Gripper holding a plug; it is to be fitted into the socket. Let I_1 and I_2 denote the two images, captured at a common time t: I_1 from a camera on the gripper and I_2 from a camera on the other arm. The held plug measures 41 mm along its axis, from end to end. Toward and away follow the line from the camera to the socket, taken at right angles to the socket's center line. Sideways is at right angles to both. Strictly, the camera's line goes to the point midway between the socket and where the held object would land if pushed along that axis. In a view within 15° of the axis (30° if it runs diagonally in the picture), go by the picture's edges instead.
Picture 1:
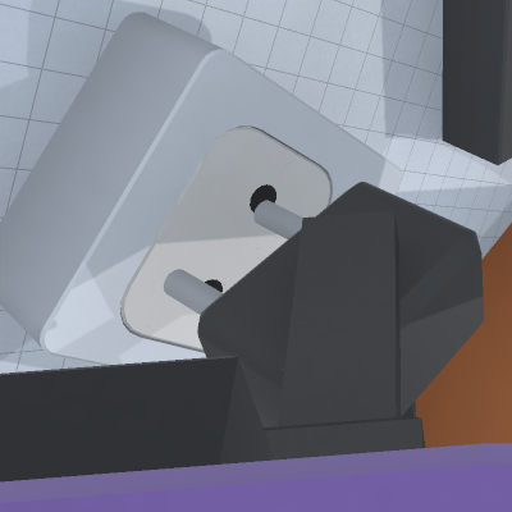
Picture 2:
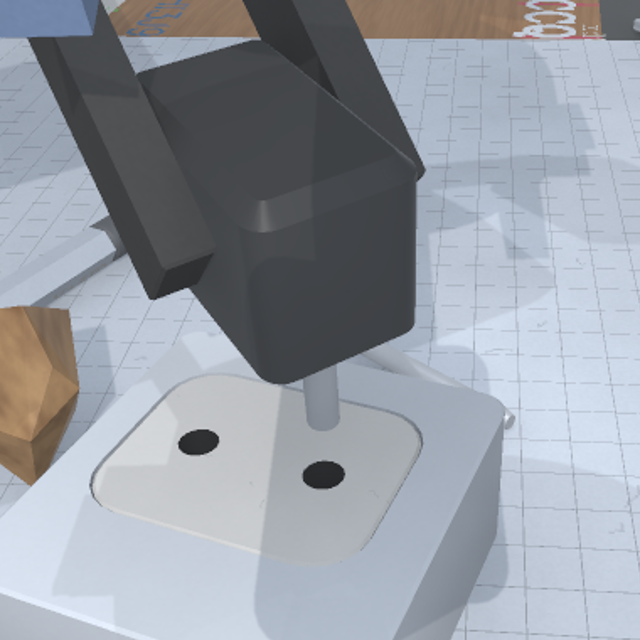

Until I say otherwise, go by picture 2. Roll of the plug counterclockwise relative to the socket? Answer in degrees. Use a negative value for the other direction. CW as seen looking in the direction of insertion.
-36
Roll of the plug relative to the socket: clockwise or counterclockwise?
Clockwise
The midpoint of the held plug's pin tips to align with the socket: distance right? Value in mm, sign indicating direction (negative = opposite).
-5.2
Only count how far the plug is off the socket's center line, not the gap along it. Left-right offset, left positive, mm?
-5.2 mm
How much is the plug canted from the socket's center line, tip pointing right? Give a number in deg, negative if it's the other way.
+1
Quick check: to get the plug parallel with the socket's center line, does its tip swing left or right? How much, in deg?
1° left
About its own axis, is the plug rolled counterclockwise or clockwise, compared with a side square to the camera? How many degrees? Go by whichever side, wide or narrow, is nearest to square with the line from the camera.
24° counterclockwise
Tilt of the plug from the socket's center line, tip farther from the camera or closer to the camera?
Farther
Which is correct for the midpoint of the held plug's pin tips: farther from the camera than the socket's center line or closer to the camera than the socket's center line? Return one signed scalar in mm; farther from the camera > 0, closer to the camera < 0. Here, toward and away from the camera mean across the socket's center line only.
+8.1
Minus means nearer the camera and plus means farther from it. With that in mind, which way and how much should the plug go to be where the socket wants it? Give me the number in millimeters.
-8.1 mm
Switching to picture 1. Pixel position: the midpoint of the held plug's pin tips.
[219, 244]
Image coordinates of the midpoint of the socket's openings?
[236, 246]
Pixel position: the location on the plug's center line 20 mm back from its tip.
[309, 294]
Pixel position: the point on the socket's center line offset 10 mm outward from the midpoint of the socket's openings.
[270, 270]
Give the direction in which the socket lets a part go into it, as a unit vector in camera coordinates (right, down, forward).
[-0.74, -0.37, 0.56]
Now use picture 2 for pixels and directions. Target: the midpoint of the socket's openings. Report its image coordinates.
[259, 458]
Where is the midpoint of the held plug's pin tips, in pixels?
[289, 380]
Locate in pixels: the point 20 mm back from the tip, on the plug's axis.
[276, 264]
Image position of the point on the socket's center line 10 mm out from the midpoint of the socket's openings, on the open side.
[252, 399]
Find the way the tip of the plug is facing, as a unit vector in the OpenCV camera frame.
[0.01, 0.70, 0.71]
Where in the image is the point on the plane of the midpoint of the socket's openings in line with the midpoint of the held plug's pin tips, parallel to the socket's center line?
[292, 417]
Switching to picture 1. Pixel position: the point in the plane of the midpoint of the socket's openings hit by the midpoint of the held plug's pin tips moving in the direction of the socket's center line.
[196, 229]
